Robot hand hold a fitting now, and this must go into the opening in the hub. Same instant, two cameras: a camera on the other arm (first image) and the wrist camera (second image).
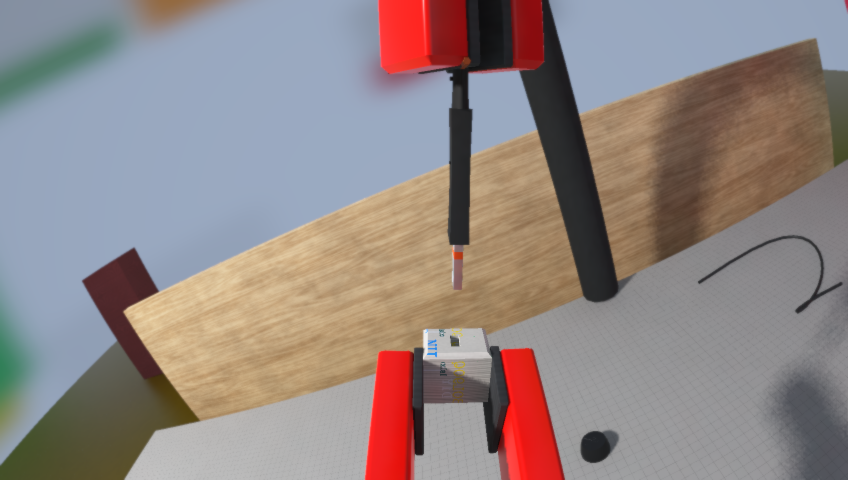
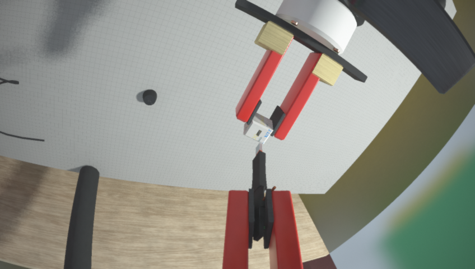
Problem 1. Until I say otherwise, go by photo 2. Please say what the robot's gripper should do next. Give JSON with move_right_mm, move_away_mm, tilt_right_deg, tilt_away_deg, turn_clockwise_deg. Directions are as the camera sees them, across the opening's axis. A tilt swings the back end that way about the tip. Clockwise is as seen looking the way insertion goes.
{"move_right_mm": 0.0, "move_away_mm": 0.0, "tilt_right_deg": 0, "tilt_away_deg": 0, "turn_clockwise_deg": 0}
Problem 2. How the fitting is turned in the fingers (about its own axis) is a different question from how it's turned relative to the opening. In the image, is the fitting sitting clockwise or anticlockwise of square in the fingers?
clockwise
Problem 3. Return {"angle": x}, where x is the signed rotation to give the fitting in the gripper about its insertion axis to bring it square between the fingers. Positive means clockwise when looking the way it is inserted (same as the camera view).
{"angle": -27}
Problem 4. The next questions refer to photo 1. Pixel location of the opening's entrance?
(455, 340)
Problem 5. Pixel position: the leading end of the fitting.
(456, 285)
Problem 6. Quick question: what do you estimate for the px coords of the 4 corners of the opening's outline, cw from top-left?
(449, 335), (459, 335), (460, 346), (451, 346)
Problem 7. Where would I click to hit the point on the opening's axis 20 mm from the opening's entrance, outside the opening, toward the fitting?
(457, 271)
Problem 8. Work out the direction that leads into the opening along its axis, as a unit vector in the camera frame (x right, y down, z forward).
[0.01, 0.95, 0.32]
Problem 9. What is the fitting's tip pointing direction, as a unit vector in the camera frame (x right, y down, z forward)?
[0.00, 0.95, 0.31]
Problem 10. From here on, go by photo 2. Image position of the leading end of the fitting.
(258, 145)
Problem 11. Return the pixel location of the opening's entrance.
(258, 133)
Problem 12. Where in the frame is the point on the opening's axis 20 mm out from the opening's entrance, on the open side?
(259, 149)
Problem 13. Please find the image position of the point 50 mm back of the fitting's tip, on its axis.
(258, 203)
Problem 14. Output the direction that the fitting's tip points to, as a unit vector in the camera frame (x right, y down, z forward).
[0.07, -0.52, 0.85]
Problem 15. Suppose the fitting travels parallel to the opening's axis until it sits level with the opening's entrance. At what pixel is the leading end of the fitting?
(258, 133)
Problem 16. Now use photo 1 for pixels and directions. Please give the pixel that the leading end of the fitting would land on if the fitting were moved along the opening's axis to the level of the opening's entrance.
(455, 340)
